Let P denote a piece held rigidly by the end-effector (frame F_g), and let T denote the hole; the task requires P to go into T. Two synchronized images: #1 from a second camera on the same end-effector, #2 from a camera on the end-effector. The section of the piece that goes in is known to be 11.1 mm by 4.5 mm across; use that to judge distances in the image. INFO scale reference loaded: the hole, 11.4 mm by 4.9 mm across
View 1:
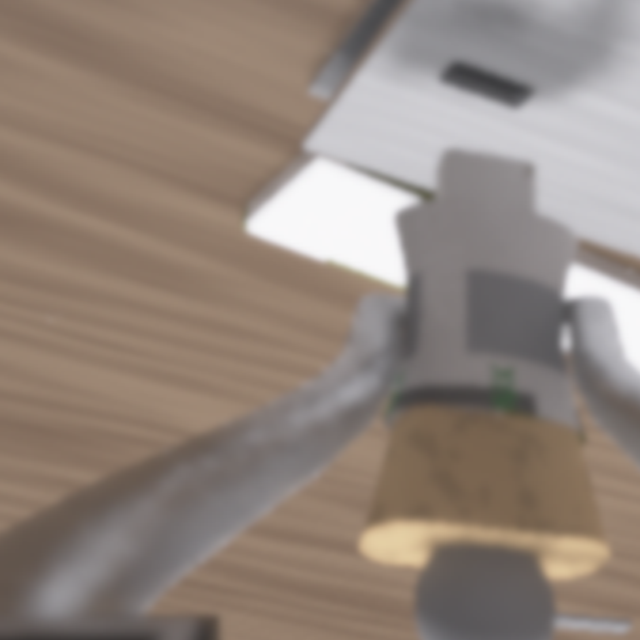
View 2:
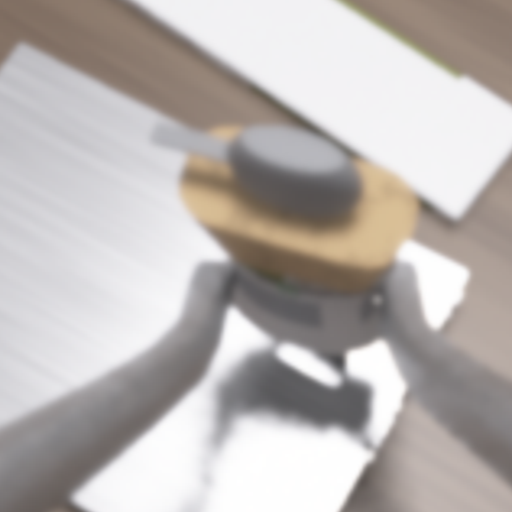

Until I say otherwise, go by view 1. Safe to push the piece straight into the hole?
Not yet. Turn the piece 12.7° clockwise, as seen from its back end. Then guide it straight in.

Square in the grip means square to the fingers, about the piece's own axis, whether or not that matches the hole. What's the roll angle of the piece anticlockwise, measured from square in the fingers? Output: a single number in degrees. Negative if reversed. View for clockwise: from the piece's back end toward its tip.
-17.1

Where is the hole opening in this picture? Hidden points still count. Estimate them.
(487, 85)

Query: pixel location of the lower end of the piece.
(486, 164)

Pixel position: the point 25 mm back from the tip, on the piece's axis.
(486, 359)

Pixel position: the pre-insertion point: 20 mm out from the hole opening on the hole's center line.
(486, 225)

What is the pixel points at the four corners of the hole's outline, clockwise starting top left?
(454, 57), (539, 89), (518, 111), (435, 81)

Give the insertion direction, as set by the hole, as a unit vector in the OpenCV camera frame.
[-0.01, -0.84, 0.54]

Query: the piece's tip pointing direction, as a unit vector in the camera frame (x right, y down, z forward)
[-0.01, -0.84, 0.54]

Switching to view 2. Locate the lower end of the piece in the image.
(309, 330)

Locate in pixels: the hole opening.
(310, 353)

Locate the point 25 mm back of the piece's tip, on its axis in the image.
(303, 267)

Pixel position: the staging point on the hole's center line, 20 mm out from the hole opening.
(307, 311)

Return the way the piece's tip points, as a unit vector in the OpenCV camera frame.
[0.01, 0.35, 0.94]

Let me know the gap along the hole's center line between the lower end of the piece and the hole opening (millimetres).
11.7

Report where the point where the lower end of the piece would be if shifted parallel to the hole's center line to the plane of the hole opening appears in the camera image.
(311, 354)

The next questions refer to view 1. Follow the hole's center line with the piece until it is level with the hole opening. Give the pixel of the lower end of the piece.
(486, 84)

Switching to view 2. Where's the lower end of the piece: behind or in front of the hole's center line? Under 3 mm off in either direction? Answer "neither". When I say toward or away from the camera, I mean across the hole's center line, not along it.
neither
